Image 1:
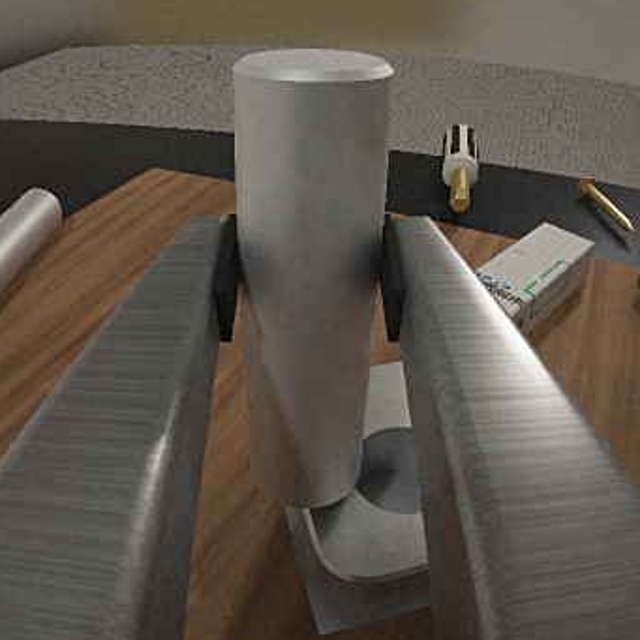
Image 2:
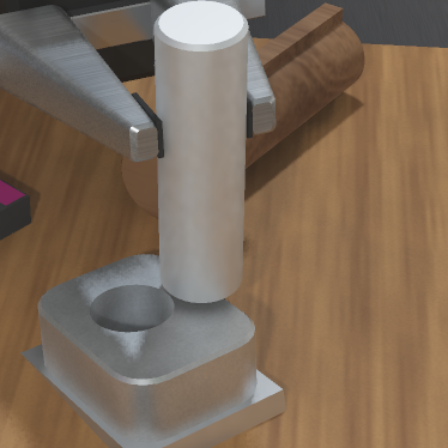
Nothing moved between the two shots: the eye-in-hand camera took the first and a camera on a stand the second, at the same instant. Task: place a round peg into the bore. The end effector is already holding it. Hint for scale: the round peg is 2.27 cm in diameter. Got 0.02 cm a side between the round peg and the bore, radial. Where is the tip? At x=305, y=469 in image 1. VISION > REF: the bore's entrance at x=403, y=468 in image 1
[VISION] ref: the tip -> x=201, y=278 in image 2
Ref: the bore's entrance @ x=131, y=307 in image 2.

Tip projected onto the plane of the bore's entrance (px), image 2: x=201, y=286
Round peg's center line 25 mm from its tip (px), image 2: x=201, y=207
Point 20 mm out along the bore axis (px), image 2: x=126, y=245
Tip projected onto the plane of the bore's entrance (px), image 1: x=305, y=476
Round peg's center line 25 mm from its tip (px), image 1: x=307, y=378
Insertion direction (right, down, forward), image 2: [0.07, 0.86, 0.50]
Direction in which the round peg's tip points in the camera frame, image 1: [-0.02, 0.87, 0.49]
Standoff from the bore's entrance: 2.6 mm

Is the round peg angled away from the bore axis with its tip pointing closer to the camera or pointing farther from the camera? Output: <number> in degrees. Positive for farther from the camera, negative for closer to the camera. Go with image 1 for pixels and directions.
-9

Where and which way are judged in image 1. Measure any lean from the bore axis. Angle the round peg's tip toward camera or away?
away

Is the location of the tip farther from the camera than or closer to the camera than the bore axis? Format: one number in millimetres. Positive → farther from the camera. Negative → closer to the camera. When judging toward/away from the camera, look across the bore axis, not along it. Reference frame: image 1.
-4.5

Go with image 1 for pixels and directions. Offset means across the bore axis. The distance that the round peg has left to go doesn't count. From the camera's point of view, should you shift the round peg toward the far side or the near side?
The far side

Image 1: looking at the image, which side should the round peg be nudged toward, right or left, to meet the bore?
right

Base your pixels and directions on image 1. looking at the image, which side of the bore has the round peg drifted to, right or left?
left
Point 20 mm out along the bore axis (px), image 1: x=415, y=410

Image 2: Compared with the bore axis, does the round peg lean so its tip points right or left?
Left

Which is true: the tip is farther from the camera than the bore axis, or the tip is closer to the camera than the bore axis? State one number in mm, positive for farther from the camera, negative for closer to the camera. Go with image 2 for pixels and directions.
8.5
